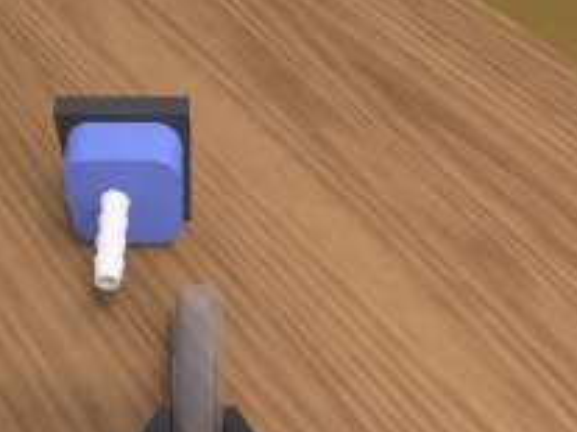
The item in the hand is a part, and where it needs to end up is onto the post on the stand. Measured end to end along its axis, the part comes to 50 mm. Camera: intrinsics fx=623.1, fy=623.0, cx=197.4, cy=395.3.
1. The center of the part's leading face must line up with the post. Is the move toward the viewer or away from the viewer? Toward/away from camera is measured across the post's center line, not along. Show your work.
Leading end at (198, 297), post at (107, 282)
Gap along the axis ≈ 0.8 mm
Pushed straight on, it lands at (198, 295)
Its miss has a component of 6.8 px away from the viewer
Scale that way ≈ 2.55 px/mm
Offset = 6.8 / 2.55 = 2.7 mm
Answer: Toward
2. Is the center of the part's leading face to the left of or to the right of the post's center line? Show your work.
Leading end at (198, 297), post at (107, 282)
Gap along the axis ≈ 0.8 mm
Pushed straight on, it lands at (198, 295)
Its miss has a component of 92.0 px to the right
Scale that way ≈ 4.15 px/mm
Offset = 92.0 / 4.15 = 22.2 mm
Answer: Right
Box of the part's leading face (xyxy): [175, 283, 222, 311]
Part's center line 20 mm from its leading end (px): (198, 368)
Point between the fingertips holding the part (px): (197, 421)
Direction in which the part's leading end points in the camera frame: [0.01, -0.88, 0.47]
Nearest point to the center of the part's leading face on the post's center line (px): (107, 285)
